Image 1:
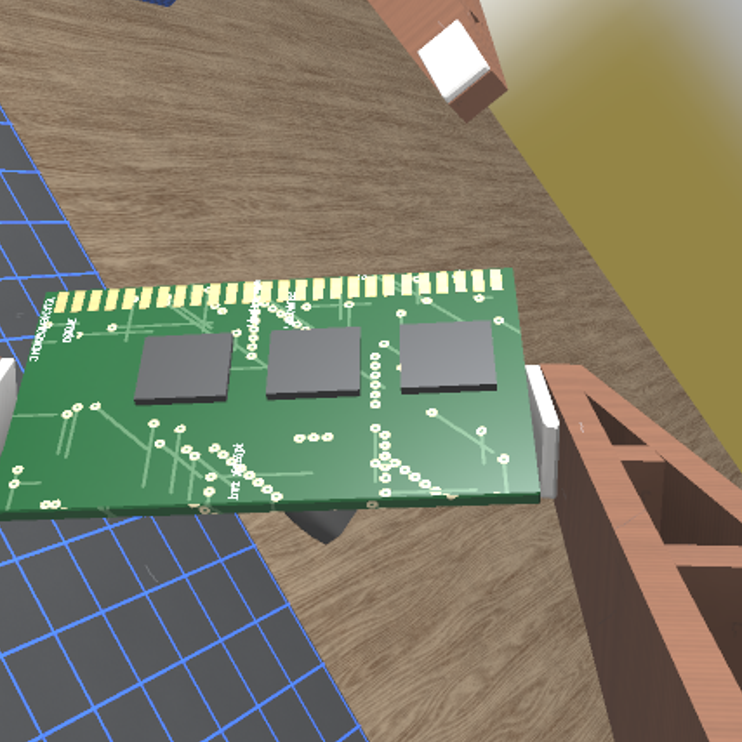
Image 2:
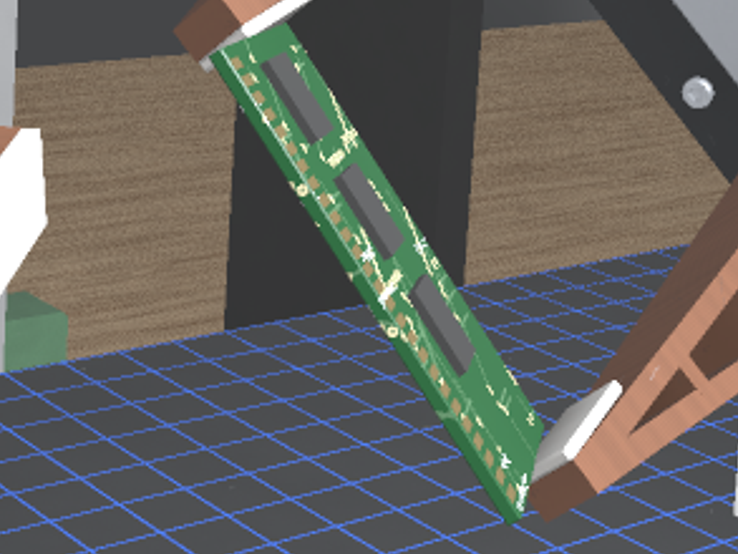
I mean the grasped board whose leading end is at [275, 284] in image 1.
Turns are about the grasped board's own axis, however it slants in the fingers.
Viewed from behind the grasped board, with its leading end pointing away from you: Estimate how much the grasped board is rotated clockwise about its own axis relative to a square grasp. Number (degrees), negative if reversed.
-5
